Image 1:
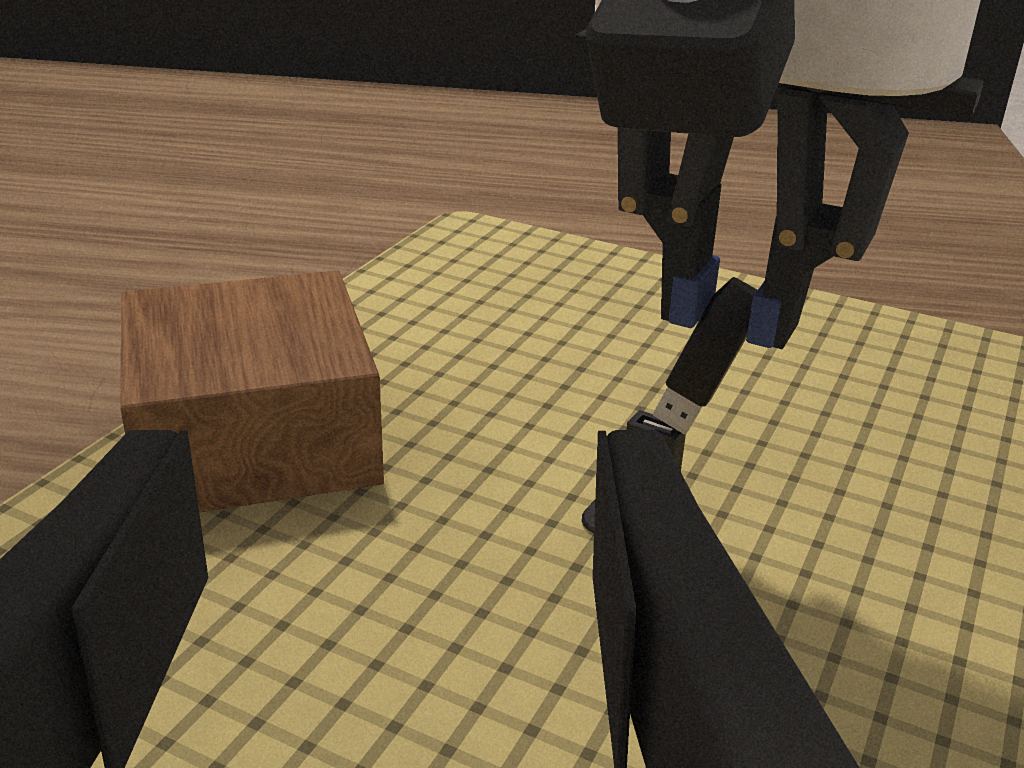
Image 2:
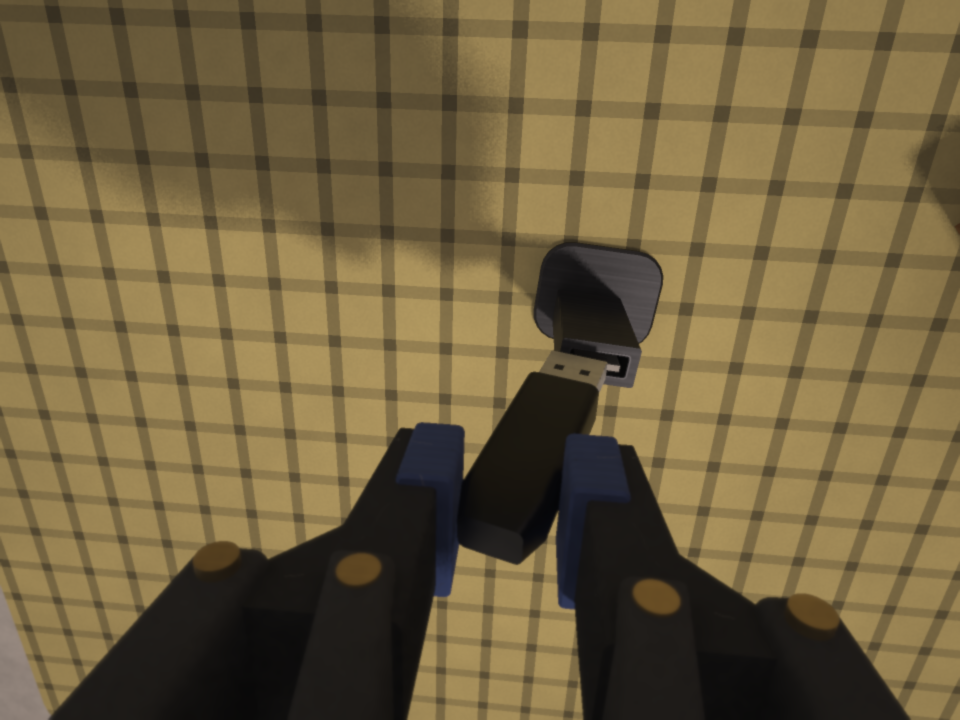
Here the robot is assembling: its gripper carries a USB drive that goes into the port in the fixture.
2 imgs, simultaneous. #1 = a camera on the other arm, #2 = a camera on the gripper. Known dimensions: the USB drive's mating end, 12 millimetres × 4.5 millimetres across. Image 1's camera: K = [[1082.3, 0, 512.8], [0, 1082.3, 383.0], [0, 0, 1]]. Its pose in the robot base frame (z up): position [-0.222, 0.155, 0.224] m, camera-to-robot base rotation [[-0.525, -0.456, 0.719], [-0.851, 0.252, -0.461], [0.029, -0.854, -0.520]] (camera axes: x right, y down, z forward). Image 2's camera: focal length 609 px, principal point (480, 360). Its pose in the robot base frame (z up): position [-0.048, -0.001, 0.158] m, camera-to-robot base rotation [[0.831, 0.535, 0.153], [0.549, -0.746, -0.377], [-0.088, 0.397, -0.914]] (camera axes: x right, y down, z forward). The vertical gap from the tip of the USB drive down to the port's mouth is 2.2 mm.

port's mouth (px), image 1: (657, 424)
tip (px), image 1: (670, 422)
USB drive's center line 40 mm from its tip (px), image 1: (730, 316)
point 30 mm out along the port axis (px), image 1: (666, 340)
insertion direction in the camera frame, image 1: [-0.03, 0.85, 0.52]
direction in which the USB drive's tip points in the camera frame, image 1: [-0.37, 0.80, 0.47]
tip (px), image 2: (578, 364)
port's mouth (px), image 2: (598, 363)
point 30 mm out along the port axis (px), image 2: (614, 435)
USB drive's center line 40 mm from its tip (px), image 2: (512, 494)
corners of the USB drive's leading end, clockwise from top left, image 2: (551, 349), (607, 361), (605, 379), (550, 367)
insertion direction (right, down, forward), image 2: [0.09, -0.40, 0.91]
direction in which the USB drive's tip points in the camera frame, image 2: [0.39, -0.51, 0.77]
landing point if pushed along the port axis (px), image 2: (577, 360)
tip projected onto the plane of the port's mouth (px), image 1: (669, 428)
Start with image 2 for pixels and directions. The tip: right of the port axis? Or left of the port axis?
left
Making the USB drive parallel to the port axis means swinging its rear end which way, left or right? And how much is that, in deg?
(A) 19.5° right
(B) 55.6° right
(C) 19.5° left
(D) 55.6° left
A
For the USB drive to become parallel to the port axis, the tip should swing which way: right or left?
left
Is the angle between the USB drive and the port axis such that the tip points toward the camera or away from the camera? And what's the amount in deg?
toward, 5.3°
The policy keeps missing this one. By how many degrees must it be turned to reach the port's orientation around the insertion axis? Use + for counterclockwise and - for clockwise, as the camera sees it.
-4.9°
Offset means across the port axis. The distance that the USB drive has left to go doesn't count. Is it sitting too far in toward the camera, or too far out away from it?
Too far in toward the camera
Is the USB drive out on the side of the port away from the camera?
No
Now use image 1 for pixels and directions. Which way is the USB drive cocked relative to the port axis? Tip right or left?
left
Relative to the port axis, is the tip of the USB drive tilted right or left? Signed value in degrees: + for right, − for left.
-19.6
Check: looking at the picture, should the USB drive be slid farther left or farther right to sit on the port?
Farther left
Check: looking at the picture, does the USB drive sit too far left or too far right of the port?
Too far right
